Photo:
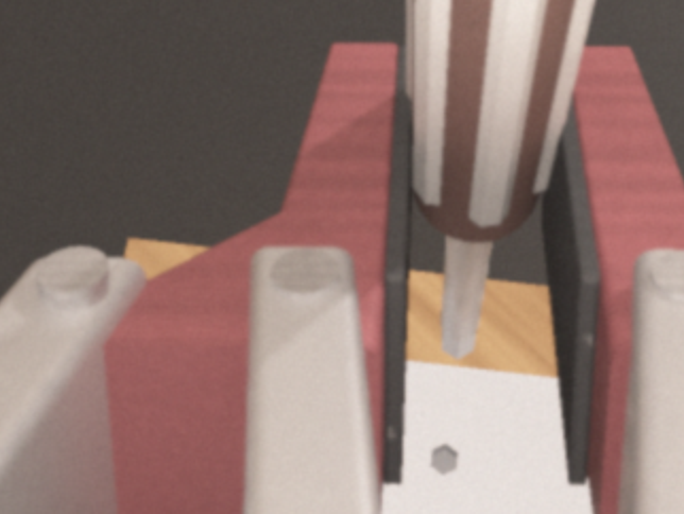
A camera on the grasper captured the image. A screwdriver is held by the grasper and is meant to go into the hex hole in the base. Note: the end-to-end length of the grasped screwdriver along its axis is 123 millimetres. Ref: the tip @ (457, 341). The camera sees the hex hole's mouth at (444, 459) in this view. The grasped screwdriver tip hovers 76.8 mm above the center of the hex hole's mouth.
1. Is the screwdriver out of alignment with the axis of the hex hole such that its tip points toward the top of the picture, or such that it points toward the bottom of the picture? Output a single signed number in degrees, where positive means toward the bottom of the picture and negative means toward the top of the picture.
0

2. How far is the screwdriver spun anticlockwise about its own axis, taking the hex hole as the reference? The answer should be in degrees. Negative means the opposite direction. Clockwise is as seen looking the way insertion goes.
6

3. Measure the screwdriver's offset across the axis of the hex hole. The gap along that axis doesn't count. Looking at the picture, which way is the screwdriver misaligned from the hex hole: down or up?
Up

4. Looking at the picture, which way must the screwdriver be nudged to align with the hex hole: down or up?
Down

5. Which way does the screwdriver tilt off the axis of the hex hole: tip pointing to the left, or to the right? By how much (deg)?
0°
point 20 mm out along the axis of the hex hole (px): (446, 437)
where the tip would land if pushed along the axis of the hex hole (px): (445, 449)
